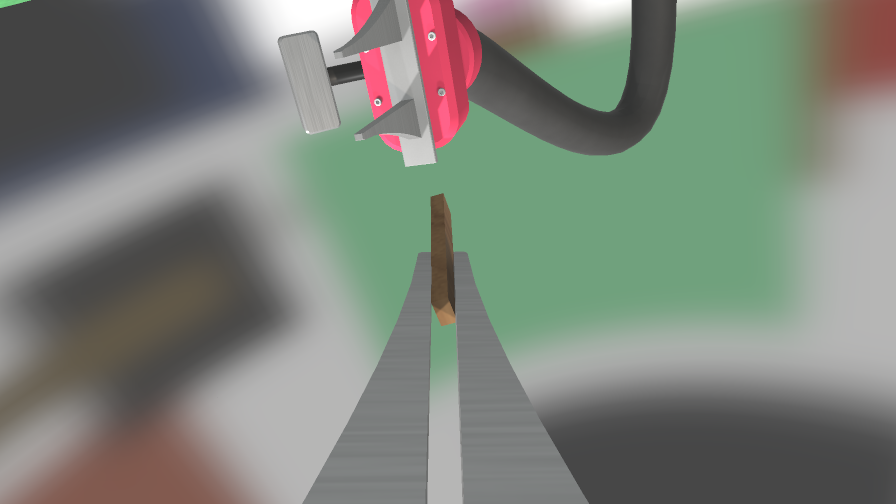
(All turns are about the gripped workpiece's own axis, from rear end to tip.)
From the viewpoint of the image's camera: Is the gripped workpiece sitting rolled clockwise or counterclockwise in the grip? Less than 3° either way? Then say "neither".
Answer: counterclockwise
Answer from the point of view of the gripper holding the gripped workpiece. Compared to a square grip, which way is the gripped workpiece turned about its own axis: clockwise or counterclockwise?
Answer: counterclockwise
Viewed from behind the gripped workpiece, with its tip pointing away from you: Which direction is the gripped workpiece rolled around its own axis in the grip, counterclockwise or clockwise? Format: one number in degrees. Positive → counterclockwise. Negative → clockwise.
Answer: 17
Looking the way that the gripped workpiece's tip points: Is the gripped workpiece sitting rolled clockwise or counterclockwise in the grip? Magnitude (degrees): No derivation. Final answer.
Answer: counterclockwise, 17°
